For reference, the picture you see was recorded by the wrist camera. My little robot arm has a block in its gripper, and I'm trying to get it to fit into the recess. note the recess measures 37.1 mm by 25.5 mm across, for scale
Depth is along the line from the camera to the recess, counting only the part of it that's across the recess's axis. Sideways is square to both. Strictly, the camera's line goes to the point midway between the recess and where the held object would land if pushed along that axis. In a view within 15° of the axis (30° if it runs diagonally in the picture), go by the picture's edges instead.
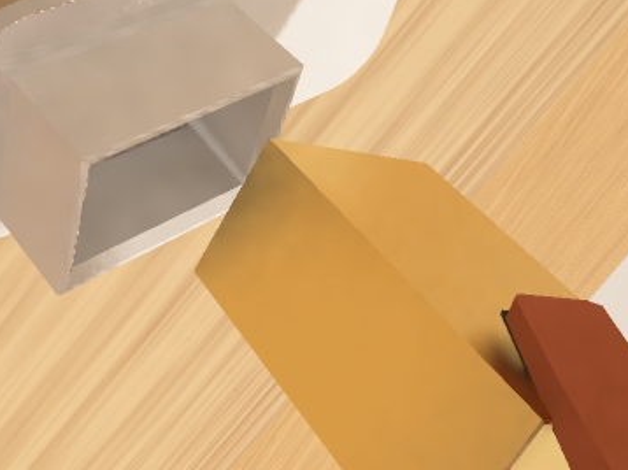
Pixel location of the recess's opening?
(182, 181)
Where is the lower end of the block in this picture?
(313, 213)
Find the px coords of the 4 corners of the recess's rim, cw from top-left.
(99, 168), (285, 87), (250, 191), (78, 276)
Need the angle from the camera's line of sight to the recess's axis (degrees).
64
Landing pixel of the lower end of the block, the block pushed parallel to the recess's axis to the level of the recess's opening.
(248, 149)
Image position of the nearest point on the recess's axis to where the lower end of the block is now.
(246, 250)
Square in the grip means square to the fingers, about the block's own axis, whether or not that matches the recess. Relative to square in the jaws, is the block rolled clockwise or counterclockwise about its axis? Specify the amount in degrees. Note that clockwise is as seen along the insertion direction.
19° clockwise
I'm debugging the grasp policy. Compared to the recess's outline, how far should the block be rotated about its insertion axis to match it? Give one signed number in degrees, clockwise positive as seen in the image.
-24°
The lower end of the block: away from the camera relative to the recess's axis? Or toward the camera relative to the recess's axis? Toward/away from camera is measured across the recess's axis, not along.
away
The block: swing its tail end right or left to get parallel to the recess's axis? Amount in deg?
2° right
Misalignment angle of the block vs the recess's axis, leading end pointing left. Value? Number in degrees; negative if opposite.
-2
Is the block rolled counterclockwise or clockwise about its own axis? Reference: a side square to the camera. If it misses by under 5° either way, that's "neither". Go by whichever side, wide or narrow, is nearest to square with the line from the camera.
counterclockwise
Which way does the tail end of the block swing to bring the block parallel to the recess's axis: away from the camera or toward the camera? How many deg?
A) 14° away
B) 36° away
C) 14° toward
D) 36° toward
A
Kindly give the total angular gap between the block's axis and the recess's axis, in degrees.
14
